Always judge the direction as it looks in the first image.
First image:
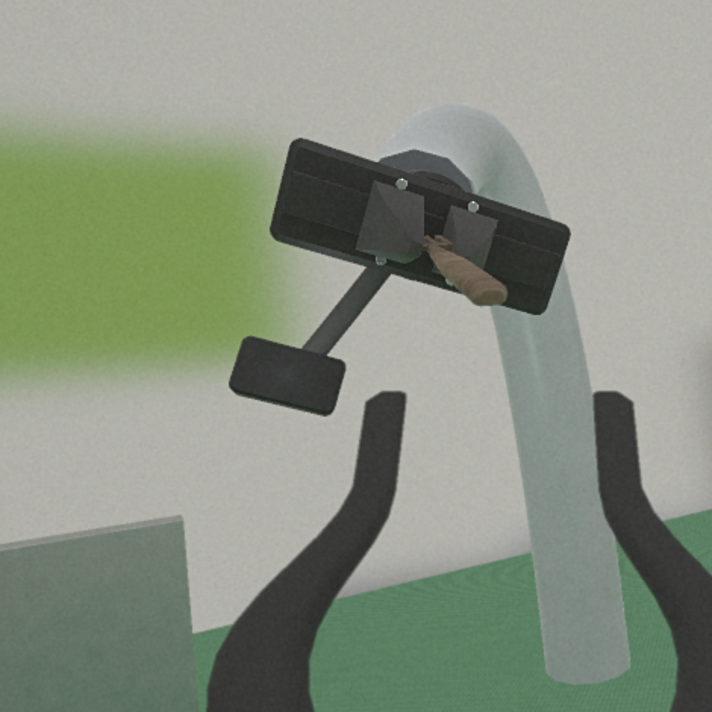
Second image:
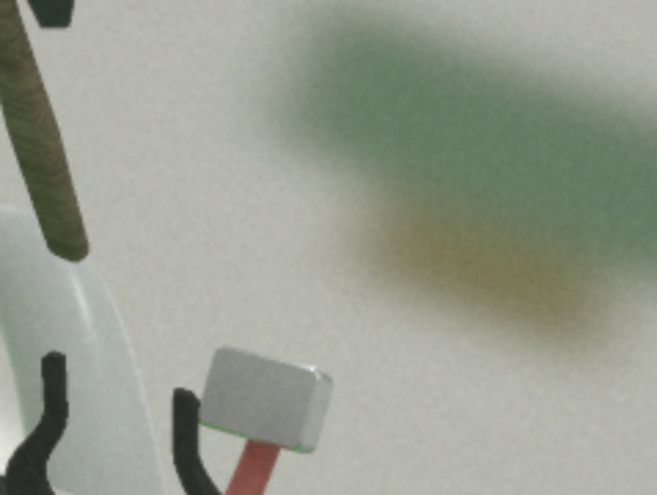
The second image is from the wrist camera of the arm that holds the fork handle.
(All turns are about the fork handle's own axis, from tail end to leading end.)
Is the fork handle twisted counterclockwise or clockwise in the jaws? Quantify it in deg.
Counterclockwise, 19 degrees

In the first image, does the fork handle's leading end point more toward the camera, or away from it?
Toward

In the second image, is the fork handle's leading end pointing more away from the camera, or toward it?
Away
